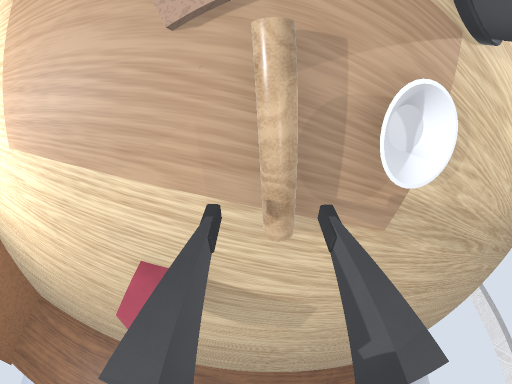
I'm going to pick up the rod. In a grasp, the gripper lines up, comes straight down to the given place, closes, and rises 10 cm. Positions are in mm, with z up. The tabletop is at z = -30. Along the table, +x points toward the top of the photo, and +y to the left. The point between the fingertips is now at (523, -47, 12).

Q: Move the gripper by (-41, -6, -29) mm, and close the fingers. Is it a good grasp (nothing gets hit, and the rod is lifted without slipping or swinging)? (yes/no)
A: yes
